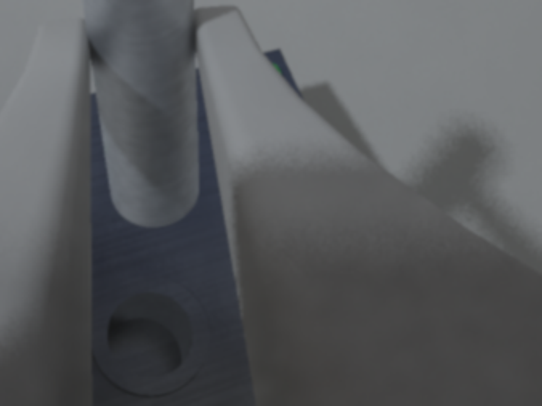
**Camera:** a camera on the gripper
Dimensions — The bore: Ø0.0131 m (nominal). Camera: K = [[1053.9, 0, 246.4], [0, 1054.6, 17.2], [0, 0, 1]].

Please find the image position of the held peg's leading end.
[155, 188]

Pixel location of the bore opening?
[150, 333]

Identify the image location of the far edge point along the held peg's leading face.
[168, 152]

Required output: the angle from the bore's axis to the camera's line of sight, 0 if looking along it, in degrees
19°

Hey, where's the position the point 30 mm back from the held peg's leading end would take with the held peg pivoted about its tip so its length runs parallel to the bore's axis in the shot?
[195, 52]

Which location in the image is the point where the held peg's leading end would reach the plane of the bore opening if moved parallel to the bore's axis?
[117, 314]

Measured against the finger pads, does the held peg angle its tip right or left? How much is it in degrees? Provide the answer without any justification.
0°

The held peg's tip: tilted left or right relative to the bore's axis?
right

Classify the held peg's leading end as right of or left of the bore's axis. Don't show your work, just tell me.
left

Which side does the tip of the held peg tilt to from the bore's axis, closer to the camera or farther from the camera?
closer

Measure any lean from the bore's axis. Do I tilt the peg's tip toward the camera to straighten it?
No.

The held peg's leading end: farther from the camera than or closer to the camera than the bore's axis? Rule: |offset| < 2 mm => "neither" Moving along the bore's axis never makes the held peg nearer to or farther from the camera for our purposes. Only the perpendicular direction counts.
neither

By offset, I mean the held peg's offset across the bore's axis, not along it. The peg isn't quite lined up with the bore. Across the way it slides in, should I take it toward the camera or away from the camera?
toward
